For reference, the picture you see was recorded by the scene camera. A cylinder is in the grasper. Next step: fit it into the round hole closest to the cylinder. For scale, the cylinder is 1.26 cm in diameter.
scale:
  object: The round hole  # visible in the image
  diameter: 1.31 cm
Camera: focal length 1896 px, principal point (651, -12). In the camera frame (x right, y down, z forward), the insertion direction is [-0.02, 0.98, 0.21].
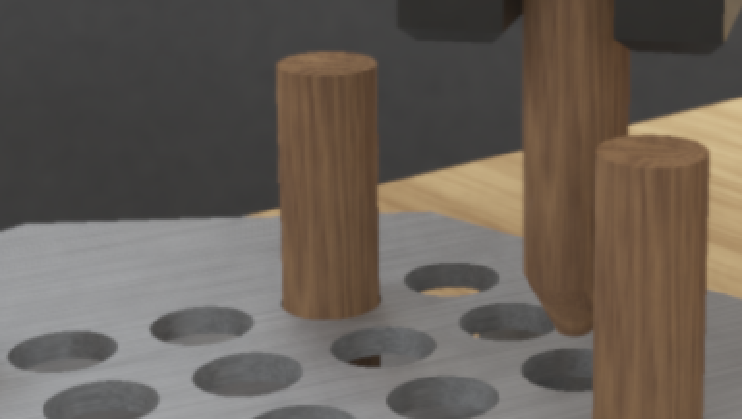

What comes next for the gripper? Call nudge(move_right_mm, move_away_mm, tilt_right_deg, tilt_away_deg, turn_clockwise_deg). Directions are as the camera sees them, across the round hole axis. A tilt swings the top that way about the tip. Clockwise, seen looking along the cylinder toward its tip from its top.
nudge(0.0, -0.1, 0, 0, 0)
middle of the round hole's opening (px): (574, 369)
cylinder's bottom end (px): (574, 329)
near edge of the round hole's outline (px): (574, 391)
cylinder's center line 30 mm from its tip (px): (575, 89)
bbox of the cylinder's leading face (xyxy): [556, 323, 592, 336]
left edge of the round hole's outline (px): (520, 369)
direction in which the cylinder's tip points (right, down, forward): [-0.01, 0.98, 0.20]
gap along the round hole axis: 5.1 mm
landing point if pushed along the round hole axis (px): (574, 369)
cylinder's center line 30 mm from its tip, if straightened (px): (576, 89)
